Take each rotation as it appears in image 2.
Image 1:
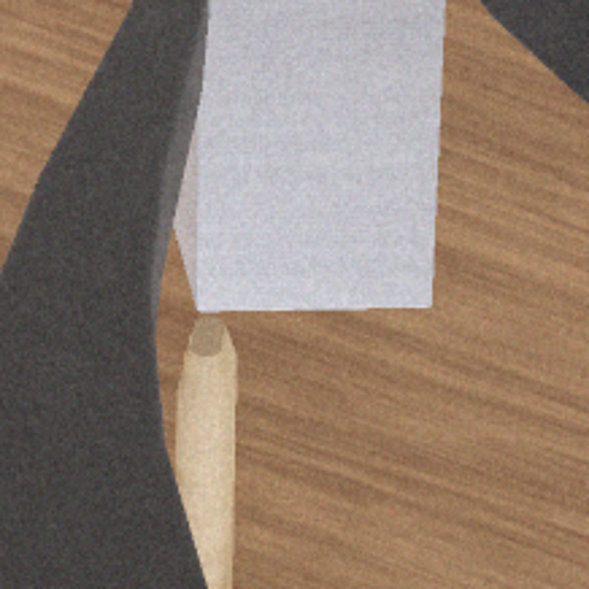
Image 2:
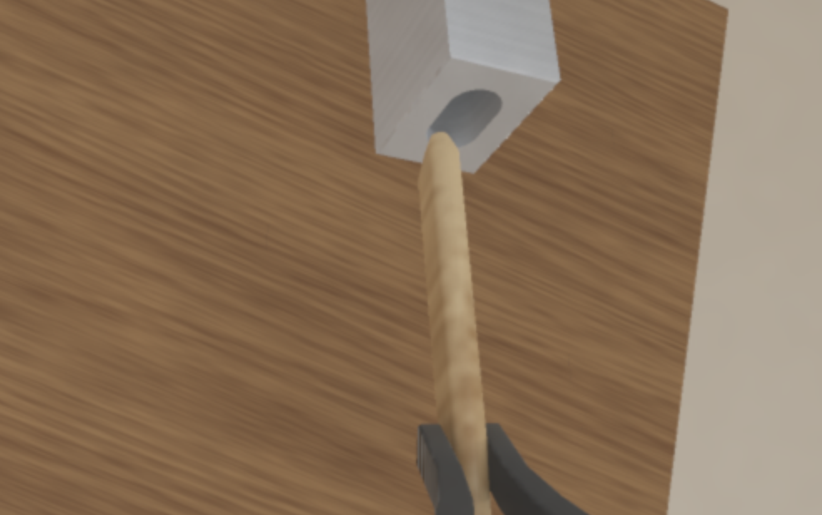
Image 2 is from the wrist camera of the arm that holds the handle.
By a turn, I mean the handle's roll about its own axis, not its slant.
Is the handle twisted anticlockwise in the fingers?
No
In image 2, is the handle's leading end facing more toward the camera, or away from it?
Away
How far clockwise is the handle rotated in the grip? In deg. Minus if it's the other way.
4.5
